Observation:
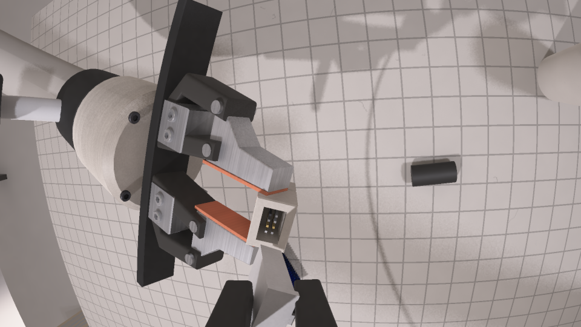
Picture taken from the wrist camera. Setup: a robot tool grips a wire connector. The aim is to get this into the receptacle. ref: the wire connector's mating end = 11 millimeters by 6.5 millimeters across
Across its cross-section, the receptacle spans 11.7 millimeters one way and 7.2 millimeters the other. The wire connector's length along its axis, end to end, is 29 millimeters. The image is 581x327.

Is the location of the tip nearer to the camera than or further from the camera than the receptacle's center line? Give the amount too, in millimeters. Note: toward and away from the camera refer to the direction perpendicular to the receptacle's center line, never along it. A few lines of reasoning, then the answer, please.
Tip at (264, 263), receptacle at (271, 226)
Gap along the axis ≈ 7.7 mm
Pushed straight in, it lands at (265, 250)
Its miss has a component of 24.7 px further from the camera
Scale that way ≈ 2.78 px/mm
Offset = 24.7 / 2.78 = 8.9 mm
Answer: further, 8.9 mm
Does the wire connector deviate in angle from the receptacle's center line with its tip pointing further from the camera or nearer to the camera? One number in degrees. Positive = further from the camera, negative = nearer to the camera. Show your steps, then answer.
Tip at (264, 263)
20 mm back along its center line: (270, 295)
If it were straight, that would be at (260, 306)
The difference has a component of 10.6 px nearer to the camera
At about 3.09 px/mm, that's 10.6 / 3.09 = 3.4 mm
Its rear end leans asin(3.4 / 20) = 10° that way, so its tip points further from the camera
Answer: 10
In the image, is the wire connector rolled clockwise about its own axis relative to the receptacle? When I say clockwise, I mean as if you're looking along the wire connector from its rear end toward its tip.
yes
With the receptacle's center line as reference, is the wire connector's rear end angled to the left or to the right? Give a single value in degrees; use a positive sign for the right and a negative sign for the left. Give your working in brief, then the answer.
Tip at (264, 263)
20 mm back along its center line: (270, 295)
If it were straight, that would be at (260, 306)
The difference has a component of 8.8 px to the right
At about 4.16 px/mm, that's 8.8 / 4.16 = 2.1 mm
Its rear end leans asin(2.1 / 20) = 6° that way, so its tip points to the left
Answer: 6
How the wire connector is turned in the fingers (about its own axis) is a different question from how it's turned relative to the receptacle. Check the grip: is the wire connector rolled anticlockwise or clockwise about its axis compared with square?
clockwise
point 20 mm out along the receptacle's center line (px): (268, 260)
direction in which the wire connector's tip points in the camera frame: [-0.15, -0.08, 0.99]
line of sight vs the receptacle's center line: 26°
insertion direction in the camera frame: [-0.03, -0.24, 0.97]
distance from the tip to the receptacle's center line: 8.9 mm
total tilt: 12°
